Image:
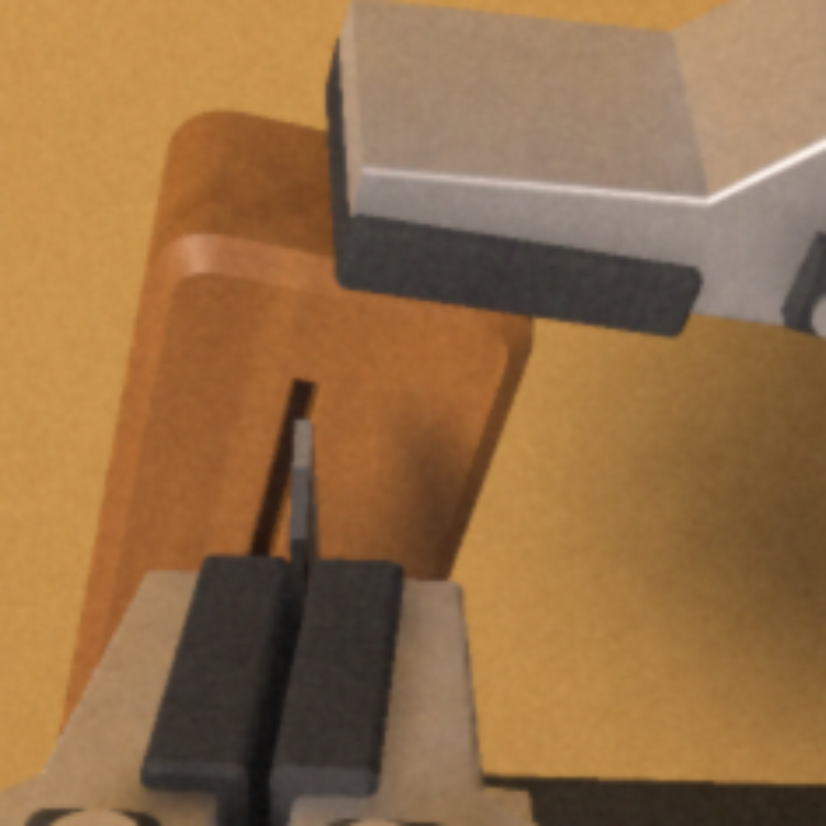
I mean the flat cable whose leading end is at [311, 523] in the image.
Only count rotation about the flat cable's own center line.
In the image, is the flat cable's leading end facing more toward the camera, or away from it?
away

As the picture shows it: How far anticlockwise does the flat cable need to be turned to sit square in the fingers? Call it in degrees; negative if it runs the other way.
0

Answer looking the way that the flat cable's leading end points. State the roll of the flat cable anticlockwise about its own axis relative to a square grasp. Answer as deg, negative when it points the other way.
0
